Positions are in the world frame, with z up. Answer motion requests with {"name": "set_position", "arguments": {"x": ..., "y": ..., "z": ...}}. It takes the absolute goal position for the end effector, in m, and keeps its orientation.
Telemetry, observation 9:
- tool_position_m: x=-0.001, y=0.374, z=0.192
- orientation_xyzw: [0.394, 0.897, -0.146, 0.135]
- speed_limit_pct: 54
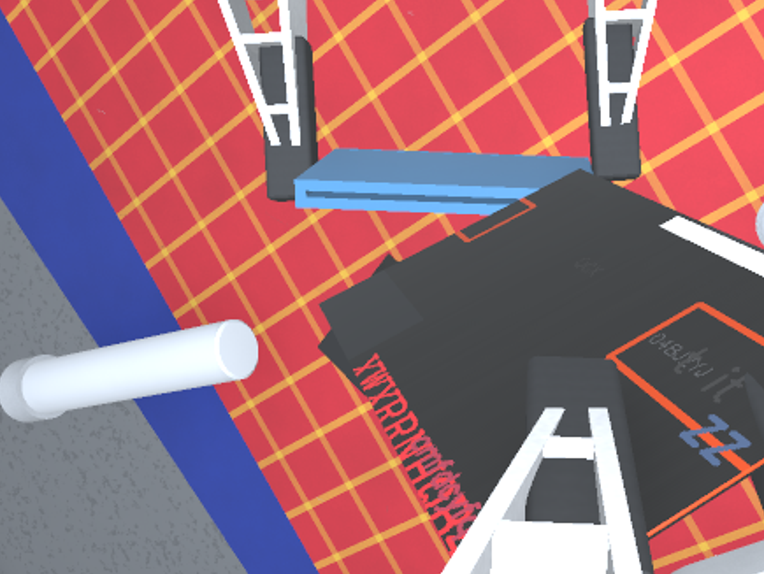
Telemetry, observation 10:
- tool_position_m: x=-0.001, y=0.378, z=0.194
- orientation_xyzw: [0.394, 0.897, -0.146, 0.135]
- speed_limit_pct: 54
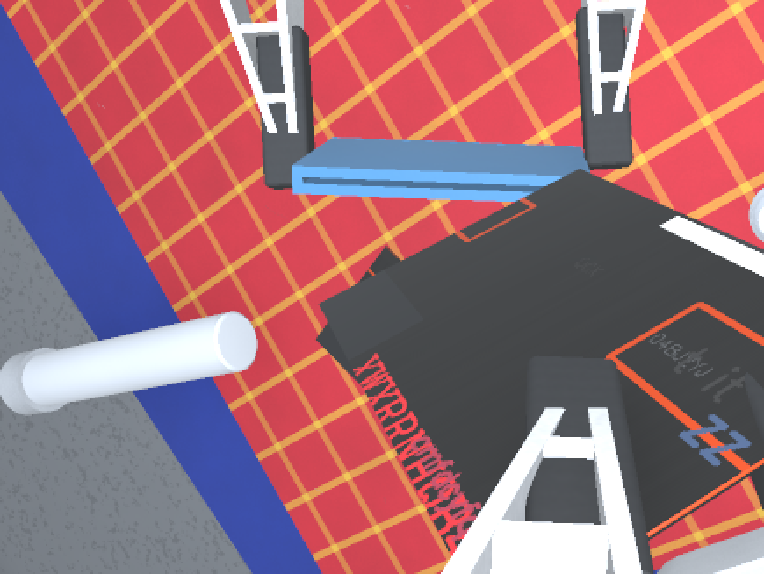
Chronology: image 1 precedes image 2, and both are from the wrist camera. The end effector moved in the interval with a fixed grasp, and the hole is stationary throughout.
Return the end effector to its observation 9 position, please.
{"name": "set_position", "arguments": {"x": -0.001, "y": 0.374, "z": 0.192}}

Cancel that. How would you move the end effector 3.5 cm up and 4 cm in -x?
{"name": "set_position", "arguments": {"x": -0.041, "y": 0.378, "z": 0.229}}
